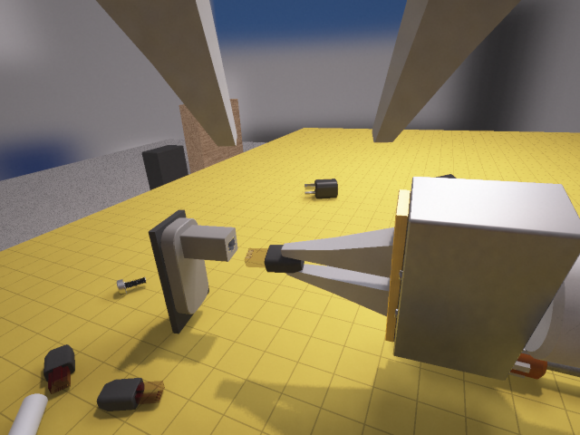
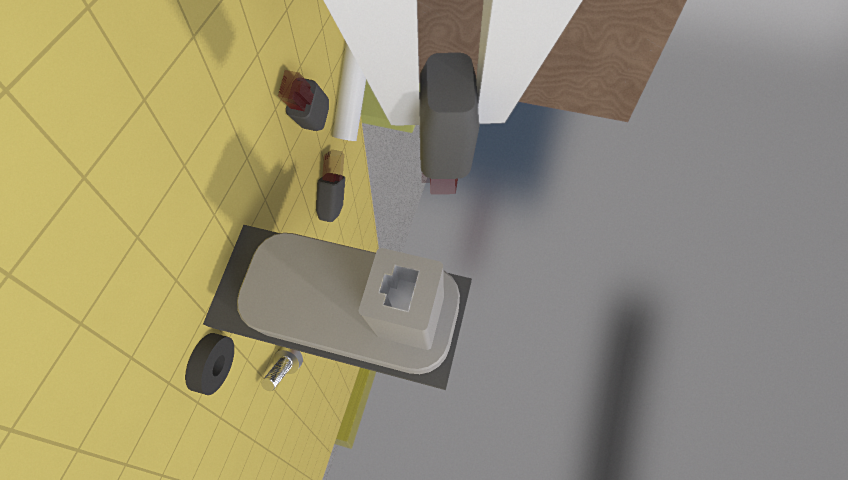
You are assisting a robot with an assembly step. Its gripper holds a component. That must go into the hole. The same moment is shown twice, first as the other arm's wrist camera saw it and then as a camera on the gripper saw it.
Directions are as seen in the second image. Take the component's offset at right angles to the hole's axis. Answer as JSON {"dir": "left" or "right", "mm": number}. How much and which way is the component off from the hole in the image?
{"dir": "right", "mm": 15.5}

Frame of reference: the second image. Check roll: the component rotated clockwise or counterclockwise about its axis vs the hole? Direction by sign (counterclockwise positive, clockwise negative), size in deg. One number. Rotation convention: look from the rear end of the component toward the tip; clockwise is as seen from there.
16

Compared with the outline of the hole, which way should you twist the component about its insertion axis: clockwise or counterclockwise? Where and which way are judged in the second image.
Twist it clockwise.

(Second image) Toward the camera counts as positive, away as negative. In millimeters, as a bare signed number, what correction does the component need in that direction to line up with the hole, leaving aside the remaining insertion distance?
22.5

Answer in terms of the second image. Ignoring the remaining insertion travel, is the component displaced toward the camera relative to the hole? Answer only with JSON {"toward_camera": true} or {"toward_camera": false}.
{"toward_camera": false}

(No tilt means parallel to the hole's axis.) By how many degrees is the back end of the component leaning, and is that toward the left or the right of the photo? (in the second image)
3°, toward the right.

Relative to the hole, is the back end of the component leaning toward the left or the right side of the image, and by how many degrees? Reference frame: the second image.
Toward the right side, 3 degrees
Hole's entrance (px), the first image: (231, 244)
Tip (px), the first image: (247, 257)
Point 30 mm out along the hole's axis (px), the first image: (268, 246)
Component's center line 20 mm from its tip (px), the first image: (275, 258)
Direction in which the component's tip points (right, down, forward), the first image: [-0.97, 0.00, 0.24]
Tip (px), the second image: (442, 174)
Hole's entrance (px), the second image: (401, 287)
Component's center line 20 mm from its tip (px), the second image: (445, 134)
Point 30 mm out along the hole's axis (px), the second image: (390, 254)
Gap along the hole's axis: 23.4 mm
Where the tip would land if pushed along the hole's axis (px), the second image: (442, 210)
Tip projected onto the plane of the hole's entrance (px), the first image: (216, 254)

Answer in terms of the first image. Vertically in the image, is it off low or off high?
Low

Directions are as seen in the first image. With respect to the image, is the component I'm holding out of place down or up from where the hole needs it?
down

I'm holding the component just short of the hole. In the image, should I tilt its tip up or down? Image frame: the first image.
Up
